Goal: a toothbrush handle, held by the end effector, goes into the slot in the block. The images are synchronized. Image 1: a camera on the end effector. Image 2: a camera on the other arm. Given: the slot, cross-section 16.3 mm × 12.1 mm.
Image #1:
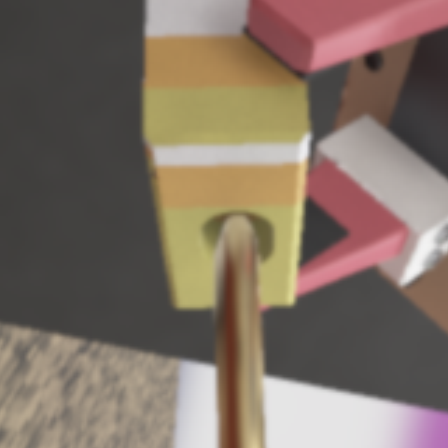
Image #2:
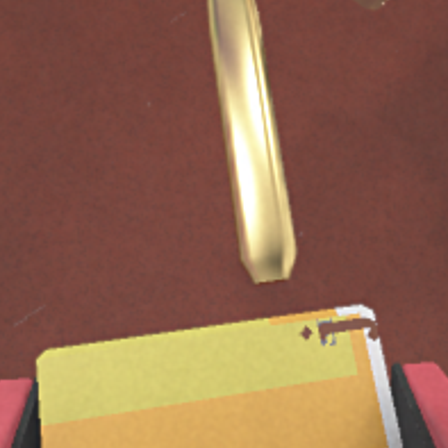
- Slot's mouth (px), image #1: x=237, y=241
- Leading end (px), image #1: x=234, y=226
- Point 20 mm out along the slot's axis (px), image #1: x=240, y=351
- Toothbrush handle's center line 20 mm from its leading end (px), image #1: x=238, y=347
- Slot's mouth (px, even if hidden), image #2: x=195, y=334
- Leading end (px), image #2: x=271, y=282
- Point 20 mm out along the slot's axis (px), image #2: x=178, y=206
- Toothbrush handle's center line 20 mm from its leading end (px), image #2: x=254, y=162
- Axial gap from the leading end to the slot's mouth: 6.3 mm
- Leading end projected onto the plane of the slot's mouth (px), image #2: x=278, y=322
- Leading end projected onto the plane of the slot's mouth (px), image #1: x=233, y=191
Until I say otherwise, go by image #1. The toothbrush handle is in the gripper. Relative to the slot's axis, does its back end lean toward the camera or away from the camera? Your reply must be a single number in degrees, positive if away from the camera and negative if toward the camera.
-1.6
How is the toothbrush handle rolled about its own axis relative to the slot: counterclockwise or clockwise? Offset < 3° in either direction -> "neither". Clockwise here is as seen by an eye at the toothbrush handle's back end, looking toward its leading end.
Clockwise
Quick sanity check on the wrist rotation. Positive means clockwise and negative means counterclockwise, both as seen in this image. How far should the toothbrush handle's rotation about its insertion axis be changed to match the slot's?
-18.4°
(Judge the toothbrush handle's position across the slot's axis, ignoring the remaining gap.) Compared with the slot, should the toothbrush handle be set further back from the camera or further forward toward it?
Further back
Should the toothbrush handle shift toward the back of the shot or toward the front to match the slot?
Toward the back
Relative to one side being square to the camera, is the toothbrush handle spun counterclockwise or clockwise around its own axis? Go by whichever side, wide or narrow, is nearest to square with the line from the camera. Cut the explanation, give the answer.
Clockwise
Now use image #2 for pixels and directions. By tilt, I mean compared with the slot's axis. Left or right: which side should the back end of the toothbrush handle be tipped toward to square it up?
Left
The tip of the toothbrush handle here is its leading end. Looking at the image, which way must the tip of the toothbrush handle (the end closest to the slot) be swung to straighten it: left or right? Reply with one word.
right
